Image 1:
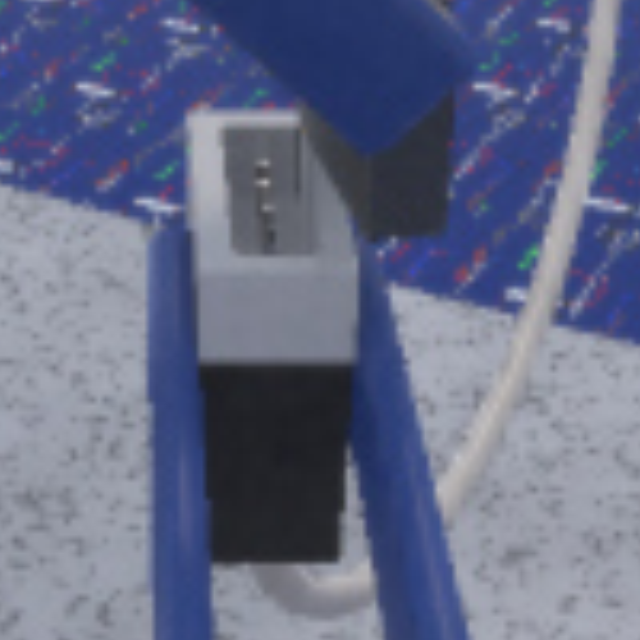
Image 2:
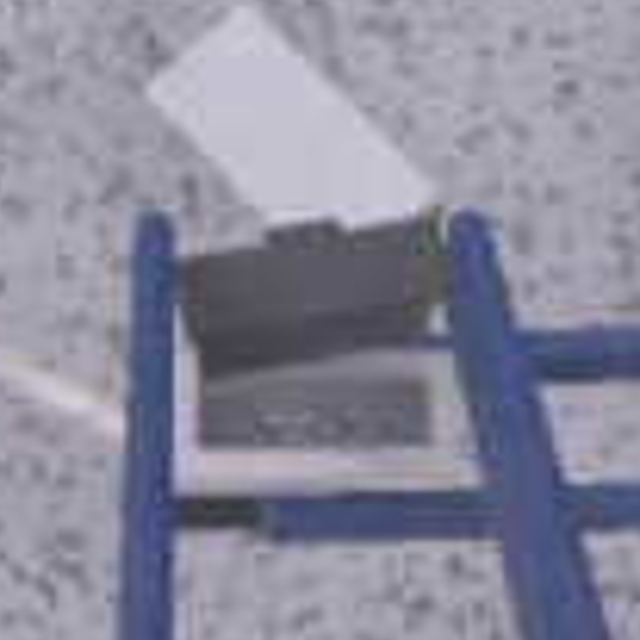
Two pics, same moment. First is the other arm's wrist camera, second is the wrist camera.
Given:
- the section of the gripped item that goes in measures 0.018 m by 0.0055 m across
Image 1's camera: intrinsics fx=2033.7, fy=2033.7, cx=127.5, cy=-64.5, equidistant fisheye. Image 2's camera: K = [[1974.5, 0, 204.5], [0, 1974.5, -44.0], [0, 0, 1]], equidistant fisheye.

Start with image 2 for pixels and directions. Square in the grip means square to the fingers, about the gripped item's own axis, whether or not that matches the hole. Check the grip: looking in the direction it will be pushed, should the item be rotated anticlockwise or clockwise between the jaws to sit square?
It should be rotated clockwise between the jaws.
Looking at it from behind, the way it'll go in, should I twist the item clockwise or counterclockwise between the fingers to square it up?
clockwise
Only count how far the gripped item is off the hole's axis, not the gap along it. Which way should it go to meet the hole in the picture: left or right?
Right
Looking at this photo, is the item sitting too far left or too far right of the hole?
It's sitting too far left.
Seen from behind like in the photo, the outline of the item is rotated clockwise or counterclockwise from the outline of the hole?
counterclockwise
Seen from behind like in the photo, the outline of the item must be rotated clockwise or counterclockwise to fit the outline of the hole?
clockwise
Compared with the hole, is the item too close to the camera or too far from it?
Too far
